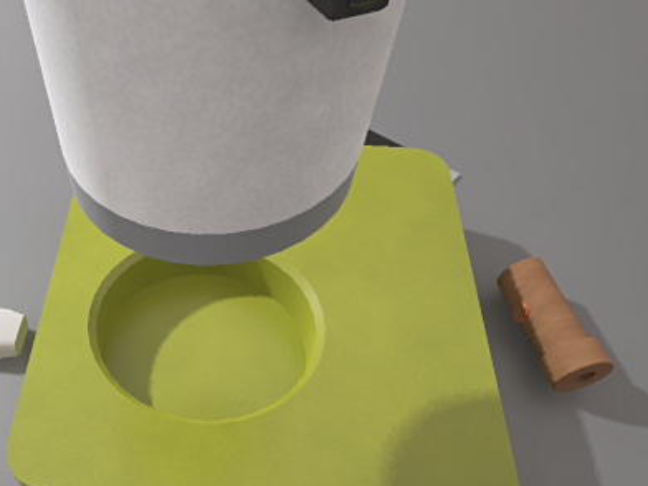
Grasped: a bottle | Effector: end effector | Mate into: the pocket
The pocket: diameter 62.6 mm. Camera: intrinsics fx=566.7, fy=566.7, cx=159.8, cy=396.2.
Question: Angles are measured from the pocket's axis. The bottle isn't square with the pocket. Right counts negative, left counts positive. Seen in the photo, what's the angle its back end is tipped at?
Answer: 2.3°

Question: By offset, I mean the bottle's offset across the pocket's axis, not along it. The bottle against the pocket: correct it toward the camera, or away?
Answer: away

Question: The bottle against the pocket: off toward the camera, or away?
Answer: toward the camera

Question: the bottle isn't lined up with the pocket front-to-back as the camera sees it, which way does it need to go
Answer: back, away from the camera

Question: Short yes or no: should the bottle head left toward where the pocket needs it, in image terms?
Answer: No

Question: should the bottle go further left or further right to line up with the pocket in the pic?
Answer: further right

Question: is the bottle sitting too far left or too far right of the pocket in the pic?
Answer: too far left

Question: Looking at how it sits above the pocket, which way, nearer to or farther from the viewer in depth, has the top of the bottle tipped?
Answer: Toward the viewer

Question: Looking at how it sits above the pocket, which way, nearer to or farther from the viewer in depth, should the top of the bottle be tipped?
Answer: Away from the viewer
